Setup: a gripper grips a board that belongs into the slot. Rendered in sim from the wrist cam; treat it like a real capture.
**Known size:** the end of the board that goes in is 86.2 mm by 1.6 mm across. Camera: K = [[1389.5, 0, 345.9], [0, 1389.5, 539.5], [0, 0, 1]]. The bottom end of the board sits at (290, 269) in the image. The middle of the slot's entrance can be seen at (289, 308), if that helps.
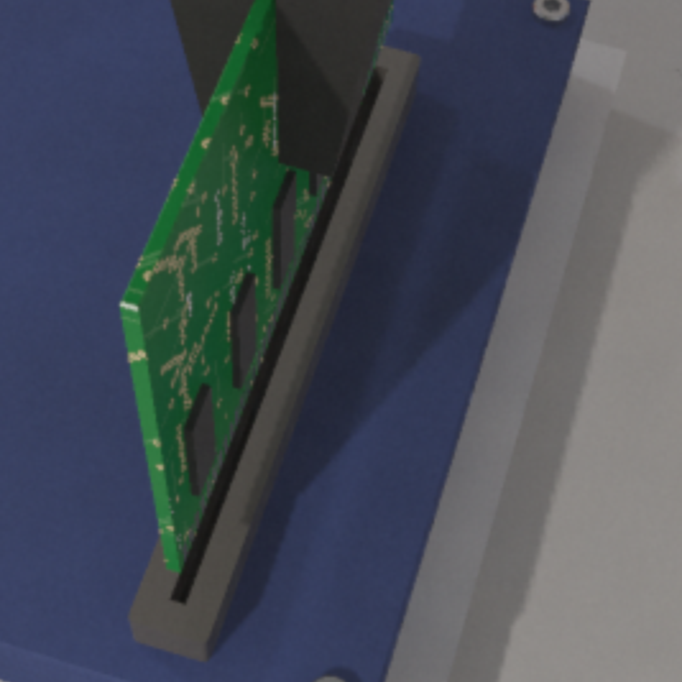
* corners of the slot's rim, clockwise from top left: (371, 73), (385, 77), (190, 592), (174, 587)
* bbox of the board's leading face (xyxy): [173, 31, 387, 557]
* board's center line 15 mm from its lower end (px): (291, 192)
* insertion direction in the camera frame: [-0.05, 0.41, 0.91]
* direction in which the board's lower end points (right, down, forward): [-0.05, 0.41, 0.91]
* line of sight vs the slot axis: 33°
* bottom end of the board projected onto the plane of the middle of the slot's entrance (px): (289, 308)
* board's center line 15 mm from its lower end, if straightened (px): (292, 193)
